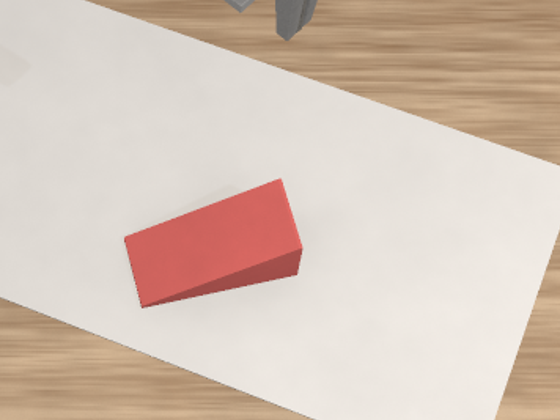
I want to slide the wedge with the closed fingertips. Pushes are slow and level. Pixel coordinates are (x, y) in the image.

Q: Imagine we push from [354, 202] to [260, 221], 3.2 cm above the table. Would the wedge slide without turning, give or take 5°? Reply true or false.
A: true
